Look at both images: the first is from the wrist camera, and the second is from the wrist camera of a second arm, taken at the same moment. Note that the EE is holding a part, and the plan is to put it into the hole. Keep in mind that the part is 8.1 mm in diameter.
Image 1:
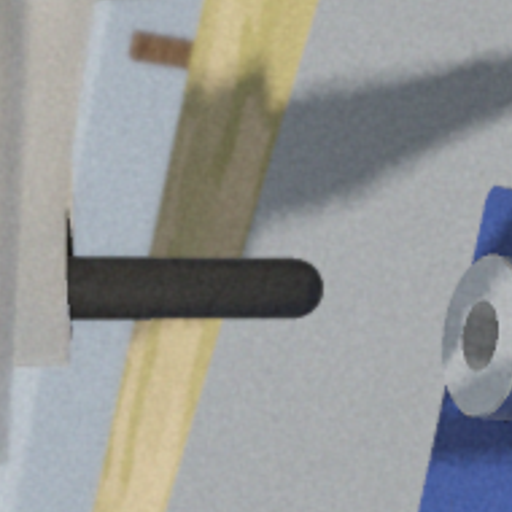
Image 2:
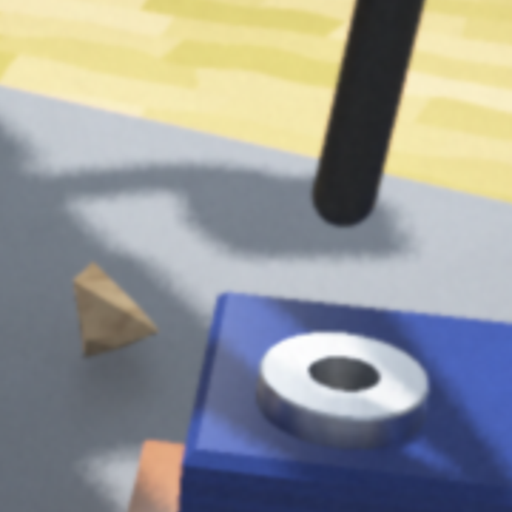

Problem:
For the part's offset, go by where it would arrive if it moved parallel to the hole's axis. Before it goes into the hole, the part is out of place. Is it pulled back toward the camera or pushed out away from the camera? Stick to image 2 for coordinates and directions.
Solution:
Pulled back
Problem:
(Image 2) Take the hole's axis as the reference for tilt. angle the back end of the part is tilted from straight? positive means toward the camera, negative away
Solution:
-4°
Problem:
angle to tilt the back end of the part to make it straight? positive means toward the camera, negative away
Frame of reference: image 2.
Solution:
+4°
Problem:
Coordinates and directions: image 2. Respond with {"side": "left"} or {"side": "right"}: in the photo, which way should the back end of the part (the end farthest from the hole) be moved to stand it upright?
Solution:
{"side": "left"}
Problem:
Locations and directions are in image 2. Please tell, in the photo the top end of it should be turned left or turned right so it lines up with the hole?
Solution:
left
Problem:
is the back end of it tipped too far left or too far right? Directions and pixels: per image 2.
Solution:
right
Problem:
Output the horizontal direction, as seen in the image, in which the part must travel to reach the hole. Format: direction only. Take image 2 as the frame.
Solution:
right
